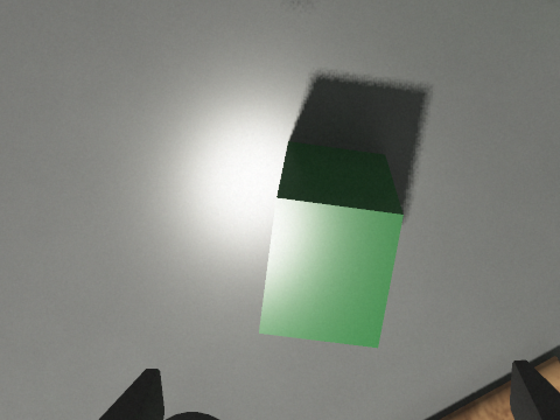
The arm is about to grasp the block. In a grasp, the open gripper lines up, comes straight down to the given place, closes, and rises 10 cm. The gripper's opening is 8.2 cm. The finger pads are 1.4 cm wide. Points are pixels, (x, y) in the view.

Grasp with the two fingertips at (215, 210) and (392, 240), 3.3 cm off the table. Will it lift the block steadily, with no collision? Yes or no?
Yes
